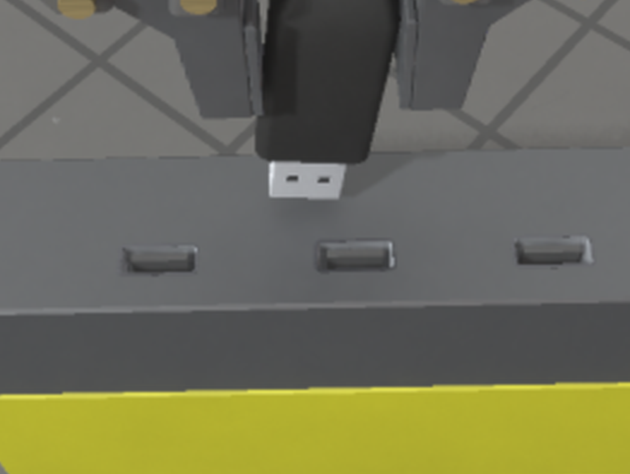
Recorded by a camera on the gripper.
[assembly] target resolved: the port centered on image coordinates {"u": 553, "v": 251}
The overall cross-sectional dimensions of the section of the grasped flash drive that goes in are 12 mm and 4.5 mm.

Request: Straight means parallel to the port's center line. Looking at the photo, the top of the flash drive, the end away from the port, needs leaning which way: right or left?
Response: left

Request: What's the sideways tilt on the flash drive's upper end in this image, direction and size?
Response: Right, 7°

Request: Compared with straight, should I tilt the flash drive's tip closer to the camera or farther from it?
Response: Farther from the camera.

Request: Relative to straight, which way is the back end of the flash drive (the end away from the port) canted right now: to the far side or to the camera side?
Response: Far side

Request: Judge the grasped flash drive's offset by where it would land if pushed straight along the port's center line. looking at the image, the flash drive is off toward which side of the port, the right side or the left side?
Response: the left side

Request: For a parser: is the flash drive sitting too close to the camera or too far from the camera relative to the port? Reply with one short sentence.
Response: It is too far from the camera.

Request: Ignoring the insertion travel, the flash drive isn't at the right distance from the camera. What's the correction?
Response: Bring it closer to the camera.

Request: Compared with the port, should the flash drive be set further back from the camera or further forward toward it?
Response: Further forward
